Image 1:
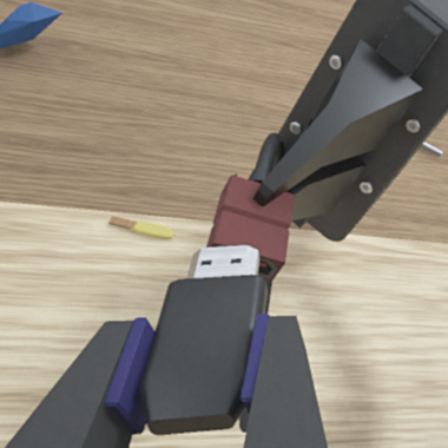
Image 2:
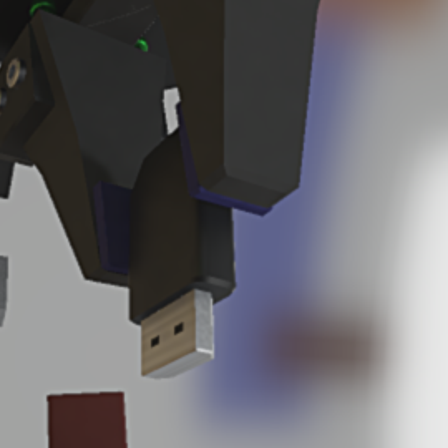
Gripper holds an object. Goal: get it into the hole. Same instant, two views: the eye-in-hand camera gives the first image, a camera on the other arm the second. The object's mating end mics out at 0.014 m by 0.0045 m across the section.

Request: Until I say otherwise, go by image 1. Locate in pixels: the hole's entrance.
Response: (244, 262)
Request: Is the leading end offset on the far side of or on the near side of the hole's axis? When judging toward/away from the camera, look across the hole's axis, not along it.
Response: near side
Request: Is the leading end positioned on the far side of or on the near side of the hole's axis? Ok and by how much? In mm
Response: near side, 14.8 mm
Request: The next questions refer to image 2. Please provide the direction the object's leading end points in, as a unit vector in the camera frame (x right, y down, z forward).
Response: [-0.02, 0.94, -0.33]
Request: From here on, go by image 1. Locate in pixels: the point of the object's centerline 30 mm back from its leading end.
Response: (199, 386)
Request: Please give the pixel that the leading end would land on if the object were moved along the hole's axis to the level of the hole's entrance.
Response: (233, 222)
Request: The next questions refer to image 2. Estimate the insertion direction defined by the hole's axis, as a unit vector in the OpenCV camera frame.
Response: [0.05, 0.94, -0.34]
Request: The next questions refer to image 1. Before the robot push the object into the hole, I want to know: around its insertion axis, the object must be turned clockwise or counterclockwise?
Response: Clockwise
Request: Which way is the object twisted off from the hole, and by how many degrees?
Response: Counterclockwise, 28°
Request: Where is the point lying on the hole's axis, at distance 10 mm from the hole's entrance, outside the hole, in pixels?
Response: (236, 298)
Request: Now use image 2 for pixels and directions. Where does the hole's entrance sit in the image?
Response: (86, 414)
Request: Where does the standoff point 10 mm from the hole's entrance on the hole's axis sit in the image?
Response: (83, 340)
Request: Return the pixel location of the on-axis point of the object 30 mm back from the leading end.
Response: (177, 182)
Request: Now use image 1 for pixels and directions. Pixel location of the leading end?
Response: (226, 252)
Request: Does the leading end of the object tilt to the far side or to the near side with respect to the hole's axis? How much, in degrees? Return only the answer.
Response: far side, 4 degrees
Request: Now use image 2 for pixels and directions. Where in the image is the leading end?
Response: (180, 366)
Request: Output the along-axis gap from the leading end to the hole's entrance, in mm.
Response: 8.4 mm
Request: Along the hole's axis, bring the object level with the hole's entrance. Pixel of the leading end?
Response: (185, 424)
